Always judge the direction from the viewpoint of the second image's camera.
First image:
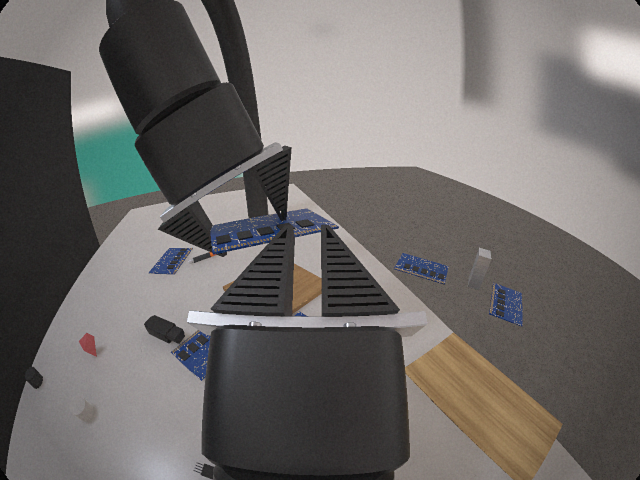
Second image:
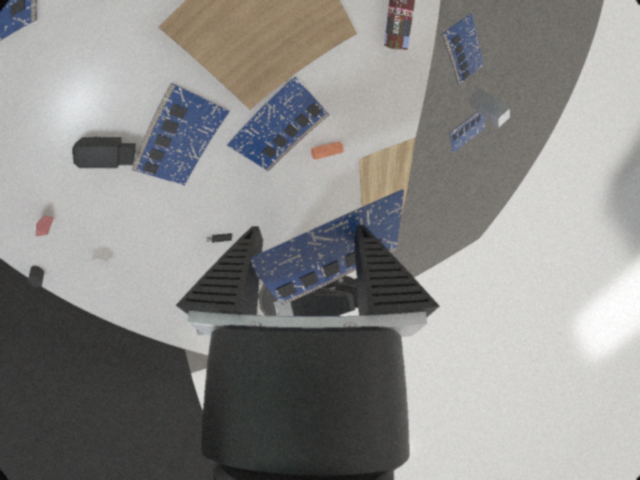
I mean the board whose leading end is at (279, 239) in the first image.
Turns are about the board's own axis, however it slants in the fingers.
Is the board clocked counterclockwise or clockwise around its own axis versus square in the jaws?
counterclockwise

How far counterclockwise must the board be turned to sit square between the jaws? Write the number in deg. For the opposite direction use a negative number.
-24
